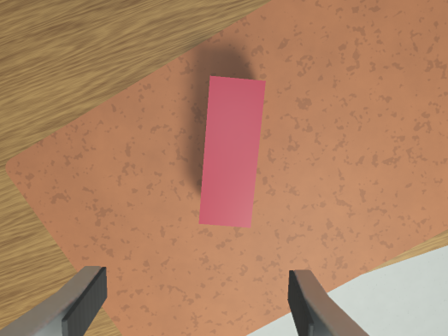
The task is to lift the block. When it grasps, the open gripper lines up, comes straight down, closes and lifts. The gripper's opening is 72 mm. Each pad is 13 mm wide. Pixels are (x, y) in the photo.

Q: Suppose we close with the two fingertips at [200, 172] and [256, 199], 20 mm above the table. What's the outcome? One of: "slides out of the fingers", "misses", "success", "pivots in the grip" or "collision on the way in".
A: pivots in the grip
